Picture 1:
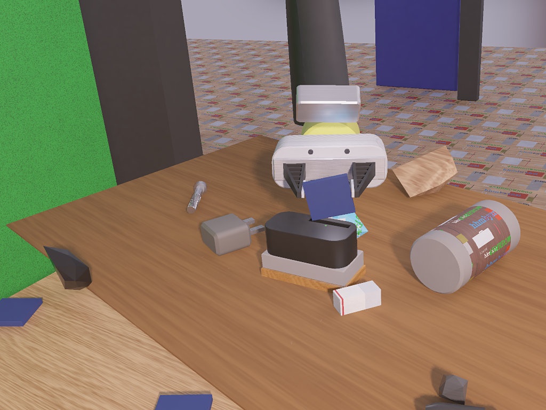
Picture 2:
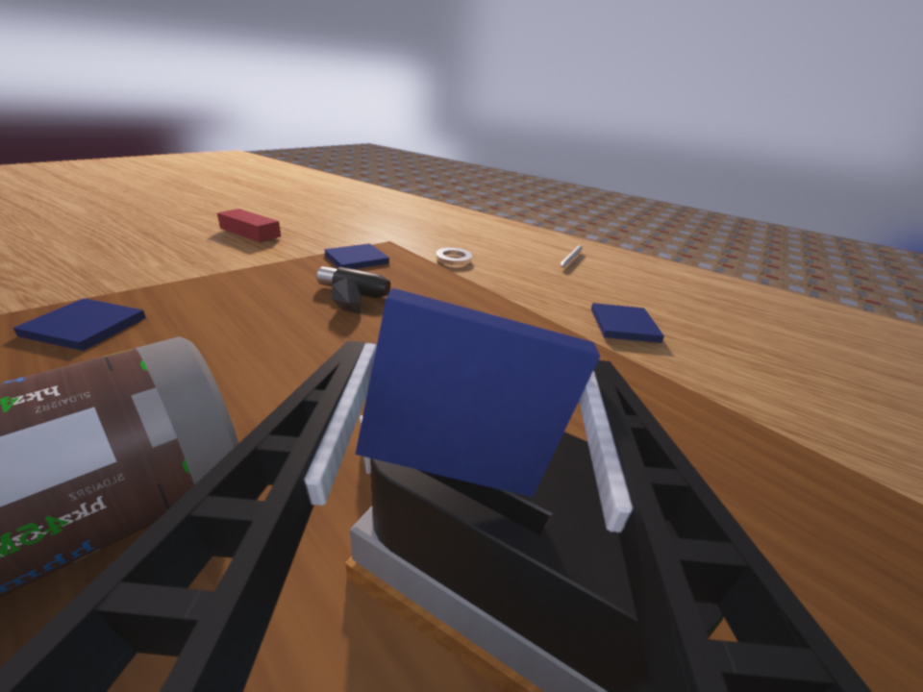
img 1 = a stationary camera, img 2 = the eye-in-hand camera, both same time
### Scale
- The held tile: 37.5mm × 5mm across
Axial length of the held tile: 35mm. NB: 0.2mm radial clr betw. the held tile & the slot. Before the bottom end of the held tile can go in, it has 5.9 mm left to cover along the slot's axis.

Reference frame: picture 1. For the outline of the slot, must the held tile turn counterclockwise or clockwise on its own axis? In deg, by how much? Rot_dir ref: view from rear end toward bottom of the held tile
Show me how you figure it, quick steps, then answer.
Across its bottom, its midline runs from (312, 219) to (355, 211)
Matched to the slot, that would run from (314, 214) to (353, 216)
So it's rolled about 26° counterclockwise
=> 26° clockwise
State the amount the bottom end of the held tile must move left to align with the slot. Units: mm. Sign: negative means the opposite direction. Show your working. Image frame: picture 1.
Bottom at (333, 215), slot at (329, 222)
Gap along the axis ≈ 5.9 mm
Pushed straight in, it lands at (334, 221)
Its miss has a component of 5.2 px right
Scale that way ≈ 1.17 px/mm
Offset = 5.2 / 1.17 = 4.4 mm
=> 4.4
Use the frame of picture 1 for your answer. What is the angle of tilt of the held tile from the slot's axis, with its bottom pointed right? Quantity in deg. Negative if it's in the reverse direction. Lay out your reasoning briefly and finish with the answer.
Bottom at (333, 215)
30 mm back along its center line: (325, 184)
If it were straight, that would be at (332, 182)
The difference has a component of 6.3 px left
At about 1.21 px/mm, that's 6.3 / 1.21 = 5.2 mm
Its rear end leans asin(5.2 / 30) = 10° that way, so its bottom points right
=> 10
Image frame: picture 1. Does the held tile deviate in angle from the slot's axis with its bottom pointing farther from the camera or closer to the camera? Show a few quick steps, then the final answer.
If it were straight, the held tile would be seen about 65° from end-on
It's seen about 62° from end-on
Its rear end leans 65 - 62 = 3° closer to the camera, so its bottom points farther from the camera
=> Farther
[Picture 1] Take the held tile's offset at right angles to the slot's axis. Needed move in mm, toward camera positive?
2.0 mm
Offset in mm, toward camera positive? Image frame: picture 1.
-2.0 mm
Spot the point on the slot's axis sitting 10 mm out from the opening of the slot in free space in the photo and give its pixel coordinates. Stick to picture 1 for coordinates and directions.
(328, 212)
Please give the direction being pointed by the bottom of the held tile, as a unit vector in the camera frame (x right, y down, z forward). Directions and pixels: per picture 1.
[0.26, 0.86, 0.44]
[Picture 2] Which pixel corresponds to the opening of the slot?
(465, 481)
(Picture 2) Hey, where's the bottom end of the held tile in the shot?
(446, 468)
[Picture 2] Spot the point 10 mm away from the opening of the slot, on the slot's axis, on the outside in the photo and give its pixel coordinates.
(469, 449)
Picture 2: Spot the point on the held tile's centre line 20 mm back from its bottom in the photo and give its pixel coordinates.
(471, 391)
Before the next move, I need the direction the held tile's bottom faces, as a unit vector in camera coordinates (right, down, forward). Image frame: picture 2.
[-0.26, 0.86, 0.45]
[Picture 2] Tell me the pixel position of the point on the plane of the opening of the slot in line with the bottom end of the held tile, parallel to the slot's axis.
(444, 487)
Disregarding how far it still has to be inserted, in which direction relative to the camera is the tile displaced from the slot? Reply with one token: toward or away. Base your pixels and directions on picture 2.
toward
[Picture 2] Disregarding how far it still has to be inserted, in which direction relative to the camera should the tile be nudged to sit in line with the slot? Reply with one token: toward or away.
away
